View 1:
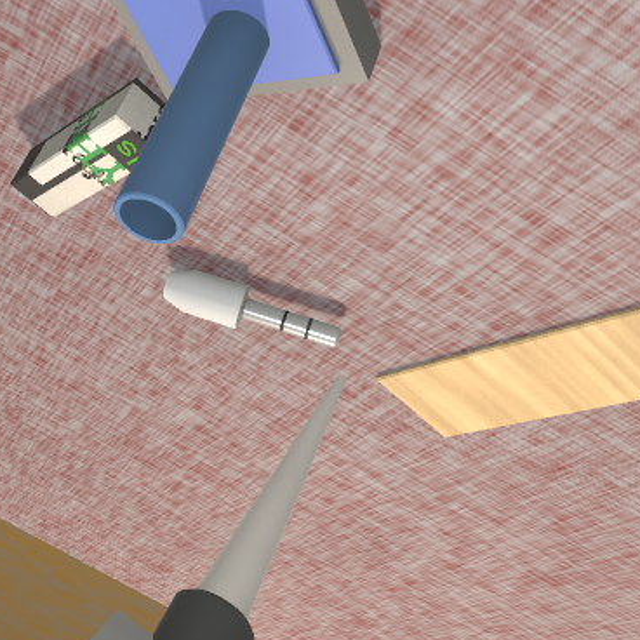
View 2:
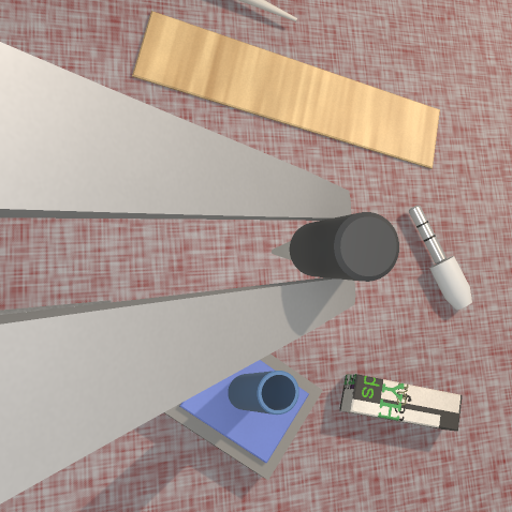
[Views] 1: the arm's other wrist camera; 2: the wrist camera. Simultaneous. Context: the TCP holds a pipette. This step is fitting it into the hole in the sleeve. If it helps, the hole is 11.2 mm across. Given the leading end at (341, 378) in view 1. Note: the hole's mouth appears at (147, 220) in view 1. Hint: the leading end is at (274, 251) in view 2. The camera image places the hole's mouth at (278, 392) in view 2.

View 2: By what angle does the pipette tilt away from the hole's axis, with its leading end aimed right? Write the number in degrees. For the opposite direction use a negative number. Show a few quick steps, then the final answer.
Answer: Leading end at (274, 251)
50 mm back along its center line: (314, 249)
If it were straight, that would be at (321, 214)
The difference has a component of 5.1 px left
At about 3.78 px/mm, that's 5.1 / 3.78 = 1.3 mm
Its tail end leans asin(1.3 / 50) = 1° that way, so its leading end points right
So: 1
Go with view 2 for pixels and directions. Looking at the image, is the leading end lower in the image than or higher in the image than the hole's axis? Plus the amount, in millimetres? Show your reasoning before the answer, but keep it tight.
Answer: Leading end at (274, 251), hole at (278, 392)
Gap along the axis ≈ 9.1 mm
Pushed straight in, it lands at (267, 256)
Its miss has a component of 135.2 px up in the image
Scale that way ≈ 3.04 px/mm
Offset = 135.2 / 3.04 = 44.5 mm
So: higher, 44.5 mm
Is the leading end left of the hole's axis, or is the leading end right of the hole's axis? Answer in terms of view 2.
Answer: left
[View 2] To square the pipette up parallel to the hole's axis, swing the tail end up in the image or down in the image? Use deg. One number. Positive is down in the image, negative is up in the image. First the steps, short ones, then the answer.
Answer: Leading end at (274, 251)
50 mm back along its center line: (314, 249)
If it were straight, that would be at (321, 214)
The difference has a component of 34.9 px down in the image
At about 3.82 px/mm, that's 34.9 / 3.82 = 9.1 mm
Its tail end leans asin(9.1 / 50) = 10° that way, so its leading end points up in the image
So: -10
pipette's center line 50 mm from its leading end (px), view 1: (218, 610)
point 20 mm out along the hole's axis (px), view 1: (105, 305)
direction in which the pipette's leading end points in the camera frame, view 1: [0.48, -0.61, 0.64]
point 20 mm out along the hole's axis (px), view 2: (295, 392)
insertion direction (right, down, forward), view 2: [-0.38, 0.23, 0.90]
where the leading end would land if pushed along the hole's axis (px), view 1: (353, 338)
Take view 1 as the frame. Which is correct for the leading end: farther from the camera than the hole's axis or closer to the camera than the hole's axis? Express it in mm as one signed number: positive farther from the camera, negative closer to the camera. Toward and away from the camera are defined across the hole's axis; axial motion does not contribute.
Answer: 11.3
